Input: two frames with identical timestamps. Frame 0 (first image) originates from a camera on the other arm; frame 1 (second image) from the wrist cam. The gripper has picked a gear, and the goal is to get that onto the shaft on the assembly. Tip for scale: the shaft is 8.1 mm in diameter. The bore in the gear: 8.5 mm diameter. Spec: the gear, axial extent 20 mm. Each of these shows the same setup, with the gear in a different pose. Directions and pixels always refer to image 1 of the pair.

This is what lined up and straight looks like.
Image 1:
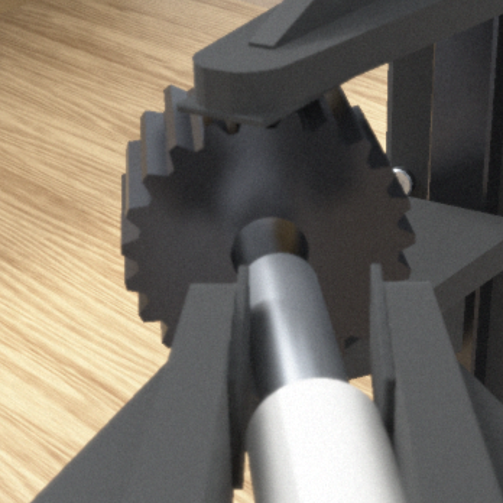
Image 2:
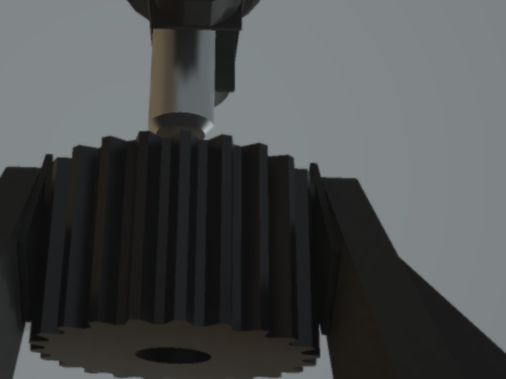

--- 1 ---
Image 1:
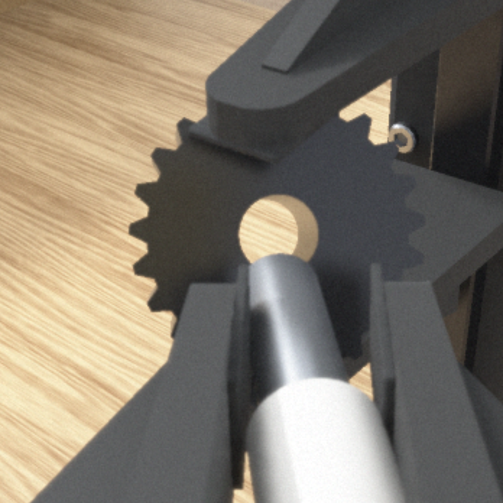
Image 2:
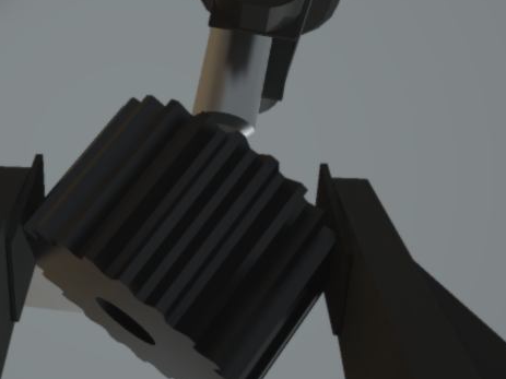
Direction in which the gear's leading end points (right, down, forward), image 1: [0.10, 0.07, -0.99]

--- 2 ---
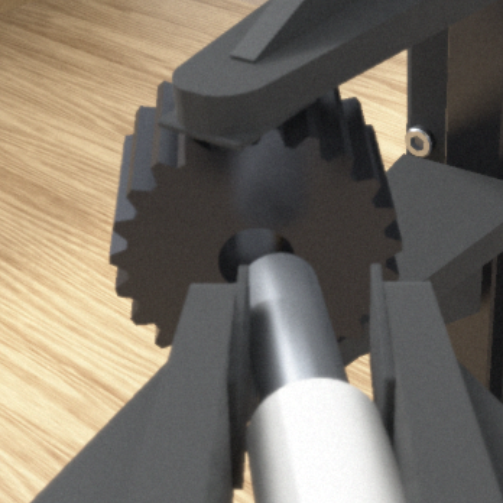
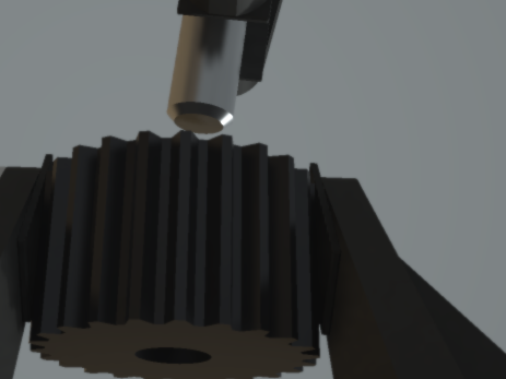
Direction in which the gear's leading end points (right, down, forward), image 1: [0.05, 0.58, -0.81]
